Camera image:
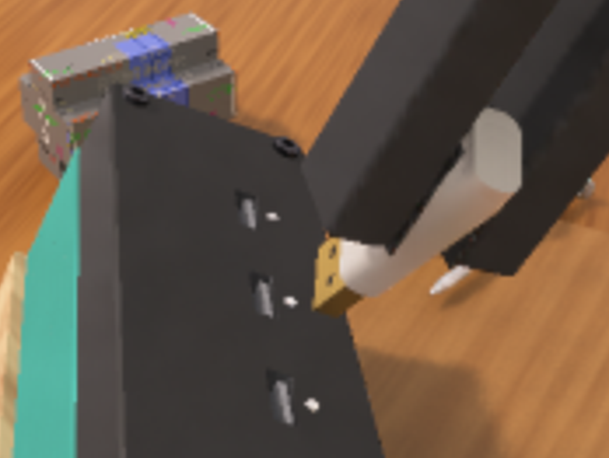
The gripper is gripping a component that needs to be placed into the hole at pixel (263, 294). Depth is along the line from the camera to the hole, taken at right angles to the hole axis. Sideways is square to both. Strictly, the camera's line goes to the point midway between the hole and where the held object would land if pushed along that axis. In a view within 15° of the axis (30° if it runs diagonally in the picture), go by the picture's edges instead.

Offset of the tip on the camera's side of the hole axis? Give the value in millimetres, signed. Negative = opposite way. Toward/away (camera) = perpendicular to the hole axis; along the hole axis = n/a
6.9
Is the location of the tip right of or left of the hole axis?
Right
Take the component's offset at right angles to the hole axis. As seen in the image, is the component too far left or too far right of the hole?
Too far right
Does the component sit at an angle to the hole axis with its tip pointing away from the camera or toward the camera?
Away
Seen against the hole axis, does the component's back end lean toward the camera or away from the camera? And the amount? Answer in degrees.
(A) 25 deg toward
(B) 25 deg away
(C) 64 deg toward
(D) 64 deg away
A
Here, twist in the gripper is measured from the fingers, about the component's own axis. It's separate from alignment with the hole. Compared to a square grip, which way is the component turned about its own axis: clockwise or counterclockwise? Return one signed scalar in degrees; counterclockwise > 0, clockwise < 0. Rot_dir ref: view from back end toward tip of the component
-8
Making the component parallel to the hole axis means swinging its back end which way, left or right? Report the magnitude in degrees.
12 deg left
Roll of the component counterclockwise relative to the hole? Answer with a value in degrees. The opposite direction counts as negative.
0
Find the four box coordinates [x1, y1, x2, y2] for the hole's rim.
[248, 269, 280, 319]
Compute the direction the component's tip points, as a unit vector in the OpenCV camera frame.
[-0.33, 0.45, 0.83]
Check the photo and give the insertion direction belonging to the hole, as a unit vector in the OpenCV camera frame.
[-0.36, 0.79, 0.50]
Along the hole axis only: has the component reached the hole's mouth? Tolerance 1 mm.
No
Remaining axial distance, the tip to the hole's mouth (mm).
12.5 mm
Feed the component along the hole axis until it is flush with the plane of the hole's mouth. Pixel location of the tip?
[294, 336]
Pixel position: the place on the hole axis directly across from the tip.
[294, 241]
